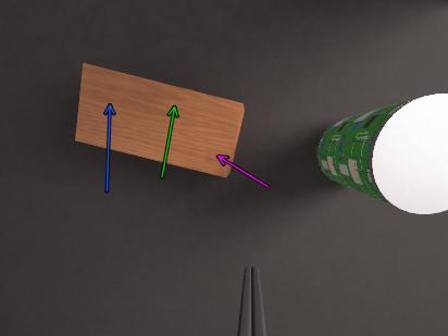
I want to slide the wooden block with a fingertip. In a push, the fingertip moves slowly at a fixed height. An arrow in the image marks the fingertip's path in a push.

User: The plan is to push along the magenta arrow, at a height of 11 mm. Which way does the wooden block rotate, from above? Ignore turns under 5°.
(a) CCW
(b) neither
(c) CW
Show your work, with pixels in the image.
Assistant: The push goes from [267, 186] to [218, 156].
In the image, it goes mostly left.
The center of mass is at [166, 124]. Projected to the push's height, it's at [170, 125].
The push's line passes through the center of mass.
Pushing left, through the center of mass, slides it with almost no turn.
Answer: b
